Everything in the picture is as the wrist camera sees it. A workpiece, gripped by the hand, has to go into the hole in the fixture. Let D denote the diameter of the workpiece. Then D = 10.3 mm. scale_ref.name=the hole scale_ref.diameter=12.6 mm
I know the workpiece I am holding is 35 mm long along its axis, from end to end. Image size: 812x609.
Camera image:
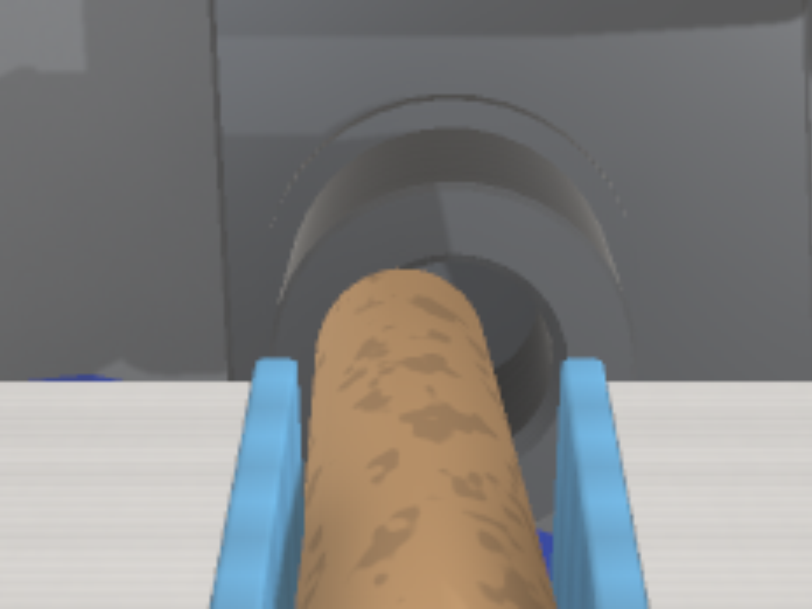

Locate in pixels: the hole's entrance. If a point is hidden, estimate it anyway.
[453, 367]
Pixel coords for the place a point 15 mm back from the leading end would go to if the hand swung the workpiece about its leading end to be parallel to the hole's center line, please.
[392, 525]
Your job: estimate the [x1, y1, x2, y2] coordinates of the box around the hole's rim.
[353, 268, 553, 464]
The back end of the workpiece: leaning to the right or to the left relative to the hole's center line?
right
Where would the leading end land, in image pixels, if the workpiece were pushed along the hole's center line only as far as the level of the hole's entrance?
[401, 337]
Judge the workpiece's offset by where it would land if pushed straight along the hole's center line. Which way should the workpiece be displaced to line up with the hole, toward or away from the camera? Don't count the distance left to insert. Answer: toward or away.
away
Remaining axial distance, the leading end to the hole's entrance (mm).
1.6 mm
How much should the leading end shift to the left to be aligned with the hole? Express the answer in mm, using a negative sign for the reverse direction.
-3.2
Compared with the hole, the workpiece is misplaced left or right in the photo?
Left
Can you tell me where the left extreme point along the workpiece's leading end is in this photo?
[324, 353]
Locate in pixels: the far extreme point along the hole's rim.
[453, 465]
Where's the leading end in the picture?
[400, 351]
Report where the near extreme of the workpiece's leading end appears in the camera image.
[400, 274]
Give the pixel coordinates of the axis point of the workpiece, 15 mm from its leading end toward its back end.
[413, 492]
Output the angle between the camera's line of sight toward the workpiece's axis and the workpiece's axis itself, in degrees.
24°
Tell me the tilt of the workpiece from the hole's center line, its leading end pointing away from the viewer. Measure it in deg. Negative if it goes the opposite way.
6
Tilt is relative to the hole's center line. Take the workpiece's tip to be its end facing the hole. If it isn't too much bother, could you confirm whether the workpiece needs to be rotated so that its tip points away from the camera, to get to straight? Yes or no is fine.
No
